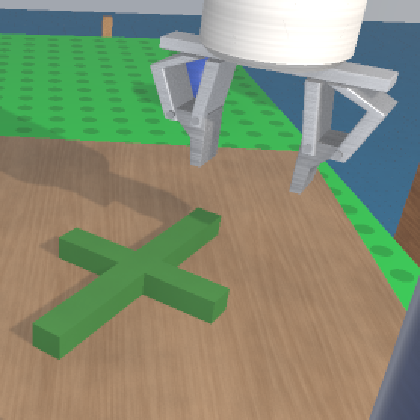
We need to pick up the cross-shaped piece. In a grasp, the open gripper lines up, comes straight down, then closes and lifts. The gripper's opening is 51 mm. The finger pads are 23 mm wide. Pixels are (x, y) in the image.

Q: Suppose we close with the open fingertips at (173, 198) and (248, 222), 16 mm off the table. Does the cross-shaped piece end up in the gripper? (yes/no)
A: no
